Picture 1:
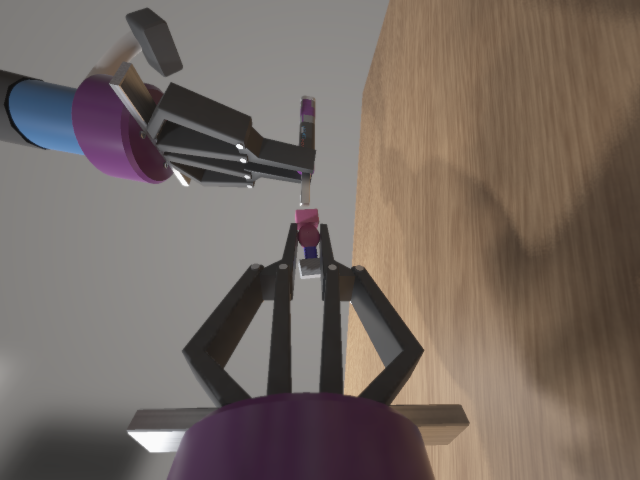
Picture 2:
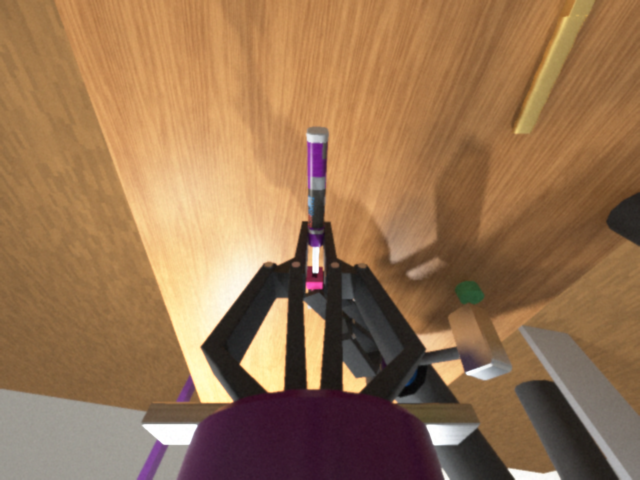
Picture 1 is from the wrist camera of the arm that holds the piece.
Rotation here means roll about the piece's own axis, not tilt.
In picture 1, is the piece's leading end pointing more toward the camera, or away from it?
away
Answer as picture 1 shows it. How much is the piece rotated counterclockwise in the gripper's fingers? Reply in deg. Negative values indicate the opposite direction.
-4.8
